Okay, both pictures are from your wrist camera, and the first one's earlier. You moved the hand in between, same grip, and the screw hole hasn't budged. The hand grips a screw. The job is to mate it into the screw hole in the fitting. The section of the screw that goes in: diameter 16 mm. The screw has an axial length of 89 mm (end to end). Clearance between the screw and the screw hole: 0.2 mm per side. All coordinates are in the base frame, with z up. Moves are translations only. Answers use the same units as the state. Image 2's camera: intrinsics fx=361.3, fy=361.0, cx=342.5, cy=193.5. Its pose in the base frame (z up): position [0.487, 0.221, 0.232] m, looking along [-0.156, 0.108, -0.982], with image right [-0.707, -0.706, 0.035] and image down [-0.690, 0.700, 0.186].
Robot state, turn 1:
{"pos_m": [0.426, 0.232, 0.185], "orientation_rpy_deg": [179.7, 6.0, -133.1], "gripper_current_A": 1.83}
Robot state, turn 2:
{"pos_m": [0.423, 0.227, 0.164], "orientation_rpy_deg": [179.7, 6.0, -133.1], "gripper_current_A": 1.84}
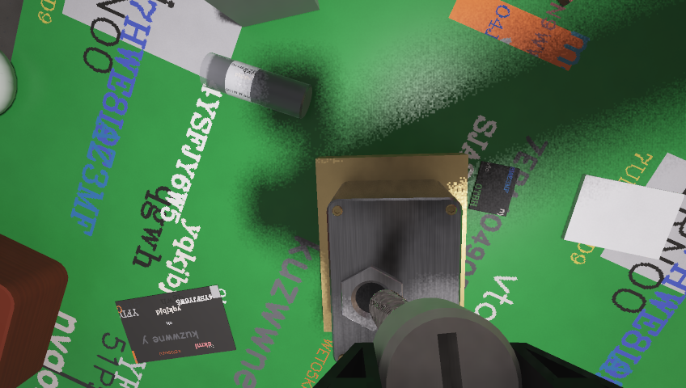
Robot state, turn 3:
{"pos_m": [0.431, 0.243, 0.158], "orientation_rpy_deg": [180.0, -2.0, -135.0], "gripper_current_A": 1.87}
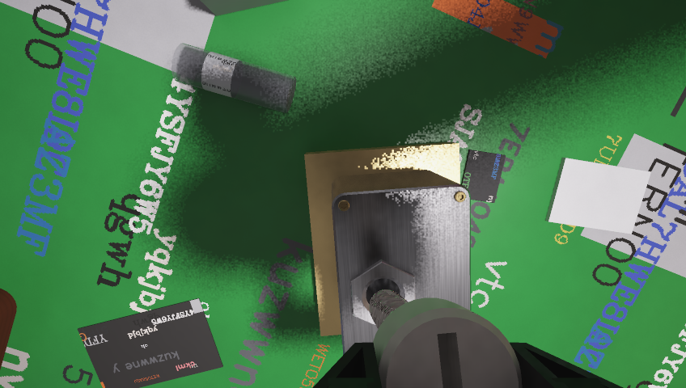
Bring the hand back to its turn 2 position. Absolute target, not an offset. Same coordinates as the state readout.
[0.423, 0.227, 0.164]

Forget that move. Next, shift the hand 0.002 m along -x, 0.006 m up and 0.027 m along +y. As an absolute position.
[0.429, 0.270, 0.164]

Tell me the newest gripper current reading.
1.87 A
